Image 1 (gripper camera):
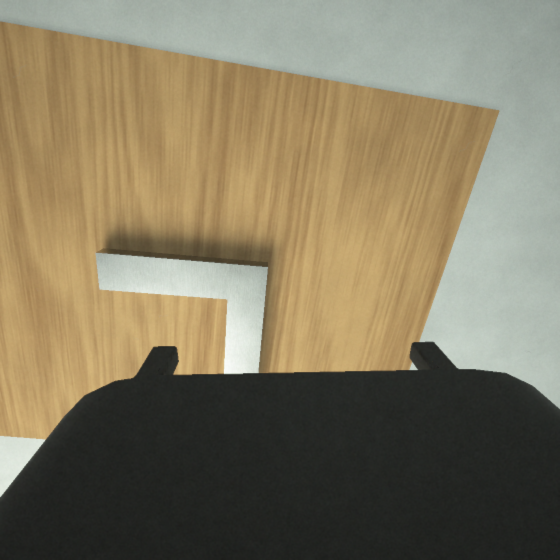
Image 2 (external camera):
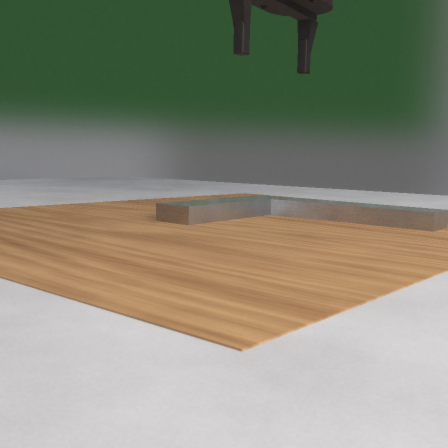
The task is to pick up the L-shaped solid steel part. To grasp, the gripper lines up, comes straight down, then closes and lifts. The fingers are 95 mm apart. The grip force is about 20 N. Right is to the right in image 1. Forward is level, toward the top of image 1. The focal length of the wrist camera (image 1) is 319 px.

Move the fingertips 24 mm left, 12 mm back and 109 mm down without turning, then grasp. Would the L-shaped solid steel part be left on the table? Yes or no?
Yes

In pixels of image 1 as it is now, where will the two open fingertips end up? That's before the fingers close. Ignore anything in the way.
[185, 282] and [314, 281]

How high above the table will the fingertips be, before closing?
3 mm

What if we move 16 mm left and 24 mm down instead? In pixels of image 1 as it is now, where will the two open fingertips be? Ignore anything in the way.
[157, 325] and [355, 322]

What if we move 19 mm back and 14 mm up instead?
[174, 416] and [417, 411]
